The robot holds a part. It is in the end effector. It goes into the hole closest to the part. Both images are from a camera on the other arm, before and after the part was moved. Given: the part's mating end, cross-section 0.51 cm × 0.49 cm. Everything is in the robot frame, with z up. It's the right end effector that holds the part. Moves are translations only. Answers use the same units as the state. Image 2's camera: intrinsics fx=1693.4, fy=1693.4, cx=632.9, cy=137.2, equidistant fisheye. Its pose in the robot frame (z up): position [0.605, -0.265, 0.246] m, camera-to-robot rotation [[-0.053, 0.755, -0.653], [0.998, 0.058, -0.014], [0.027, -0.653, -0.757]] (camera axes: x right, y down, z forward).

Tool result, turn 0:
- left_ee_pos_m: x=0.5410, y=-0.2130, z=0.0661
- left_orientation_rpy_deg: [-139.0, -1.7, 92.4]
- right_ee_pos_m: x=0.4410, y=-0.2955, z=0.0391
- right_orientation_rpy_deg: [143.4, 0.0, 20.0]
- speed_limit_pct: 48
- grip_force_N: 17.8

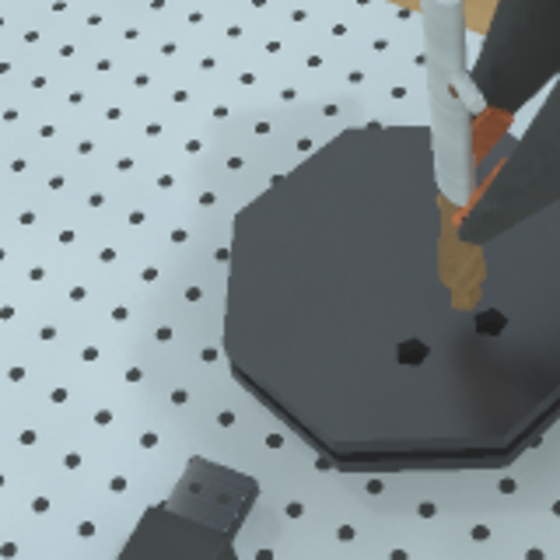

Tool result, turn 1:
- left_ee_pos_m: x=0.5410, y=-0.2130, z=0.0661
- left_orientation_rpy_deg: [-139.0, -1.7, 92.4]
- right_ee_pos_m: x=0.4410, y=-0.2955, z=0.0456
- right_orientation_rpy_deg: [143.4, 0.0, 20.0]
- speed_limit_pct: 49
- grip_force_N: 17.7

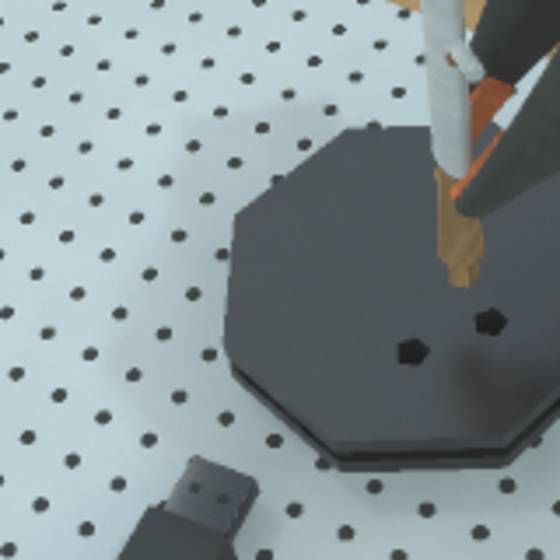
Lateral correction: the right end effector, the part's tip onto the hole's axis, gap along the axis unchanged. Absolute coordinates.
x=0.4415, y=-0.2914, z=0.0456

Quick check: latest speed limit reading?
49%

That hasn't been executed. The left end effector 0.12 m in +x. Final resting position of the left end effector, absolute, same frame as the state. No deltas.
x=0.6610, y=-0.2130, z=0.0661
